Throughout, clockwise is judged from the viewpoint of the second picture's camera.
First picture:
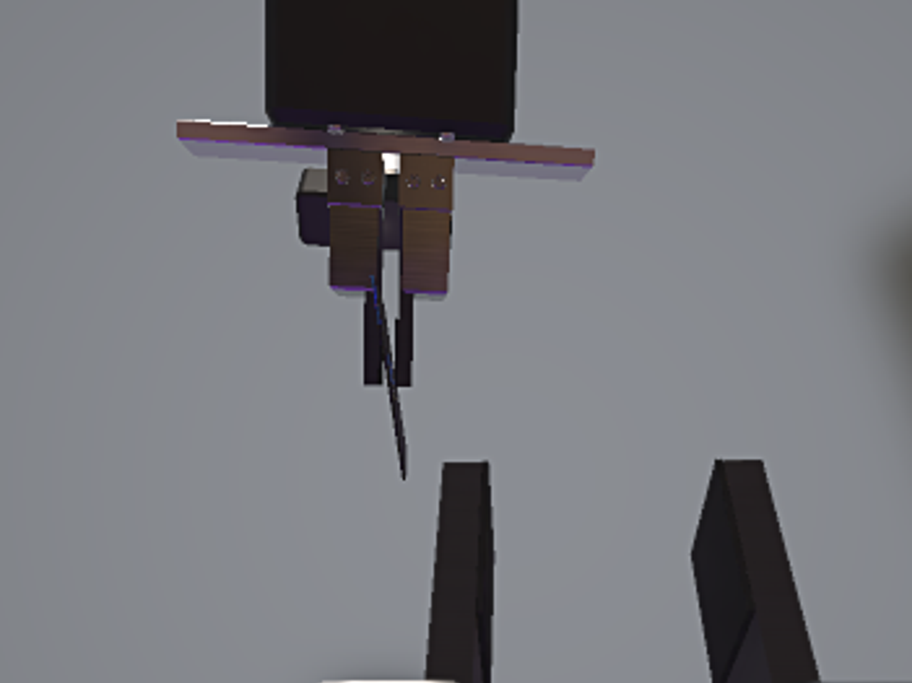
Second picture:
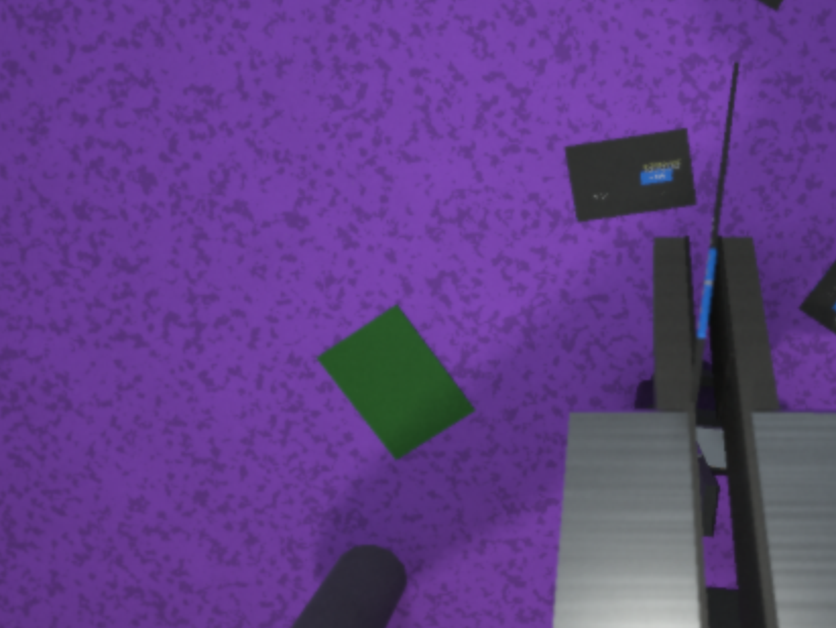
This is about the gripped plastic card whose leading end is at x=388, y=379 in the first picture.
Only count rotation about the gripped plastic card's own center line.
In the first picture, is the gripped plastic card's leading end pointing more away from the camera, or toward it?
Toward
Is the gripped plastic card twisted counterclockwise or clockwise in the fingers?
Clockwise
